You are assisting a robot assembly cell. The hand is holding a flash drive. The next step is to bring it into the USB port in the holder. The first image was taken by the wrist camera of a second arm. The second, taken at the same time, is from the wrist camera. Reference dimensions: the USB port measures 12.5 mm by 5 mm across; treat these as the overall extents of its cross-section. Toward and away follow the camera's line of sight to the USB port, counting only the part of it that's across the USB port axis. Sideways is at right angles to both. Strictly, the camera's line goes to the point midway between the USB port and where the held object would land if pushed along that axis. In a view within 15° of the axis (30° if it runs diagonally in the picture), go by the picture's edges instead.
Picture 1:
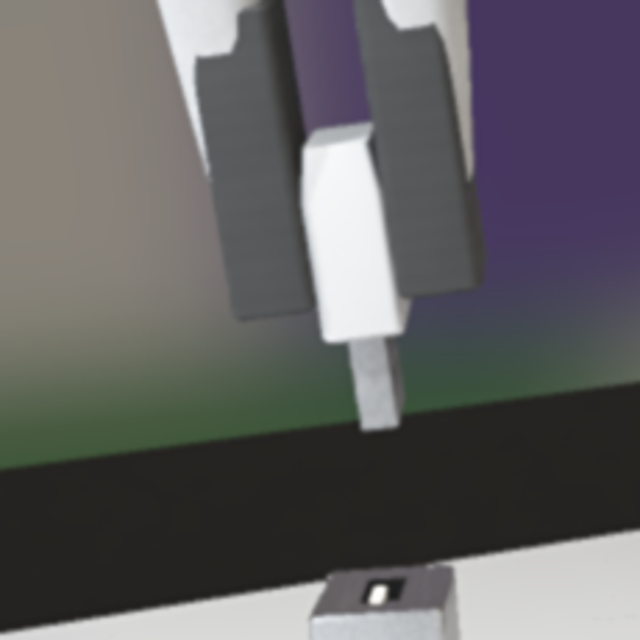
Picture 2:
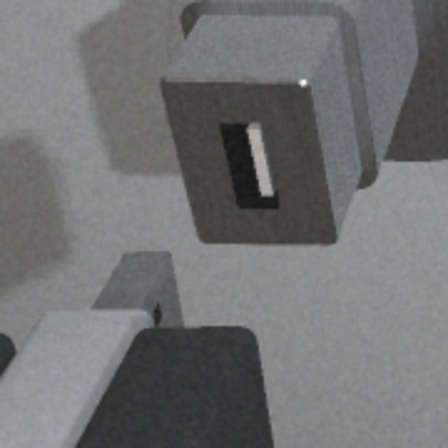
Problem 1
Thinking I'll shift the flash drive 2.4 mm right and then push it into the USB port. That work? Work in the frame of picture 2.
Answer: Not yet. Tilt the flash drive's back end 8° to the far side, pivoting on its tip. Then make that move, and guide it straight in.

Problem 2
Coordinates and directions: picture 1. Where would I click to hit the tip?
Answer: [384, 414]

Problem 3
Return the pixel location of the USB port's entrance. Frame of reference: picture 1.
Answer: [383, 590]

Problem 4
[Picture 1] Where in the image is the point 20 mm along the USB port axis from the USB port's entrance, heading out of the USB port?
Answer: [370, 433]

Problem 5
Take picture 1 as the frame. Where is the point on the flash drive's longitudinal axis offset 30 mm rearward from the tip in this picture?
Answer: [347, 180]

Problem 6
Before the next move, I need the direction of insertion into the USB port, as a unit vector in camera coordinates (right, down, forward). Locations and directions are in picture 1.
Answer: [0.08, 0.99, 0.08]

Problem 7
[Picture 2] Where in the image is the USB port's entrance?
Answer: [250, 166]

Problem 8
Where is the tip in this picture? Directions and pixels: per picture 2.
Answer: [157, 301]

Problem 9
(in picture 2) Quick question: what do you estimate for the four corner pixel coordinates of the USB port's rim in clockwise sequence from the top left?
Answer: [218, 122], [263, 123], [280, 209], [238, 208]

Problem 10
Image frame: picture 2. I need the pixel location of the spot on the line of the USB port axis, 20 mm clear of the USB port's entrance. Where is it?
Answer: [190, 293]

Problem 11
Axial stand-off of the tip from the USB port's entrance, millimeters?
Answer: 22.6 mm

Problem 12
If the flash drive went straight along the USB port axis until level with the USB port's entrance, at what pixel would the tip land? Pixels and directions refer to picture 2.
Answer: [230, 157]

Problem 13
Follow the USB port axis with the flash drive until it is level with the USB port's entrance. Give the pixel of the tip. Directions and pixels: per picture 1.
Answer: [398, 591]

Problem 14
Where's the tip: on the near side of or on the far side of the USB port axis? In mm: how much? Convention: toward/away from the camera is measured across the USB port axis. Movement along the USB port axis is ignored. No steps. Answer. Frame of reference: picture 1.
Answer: Near side, 1.6 mm
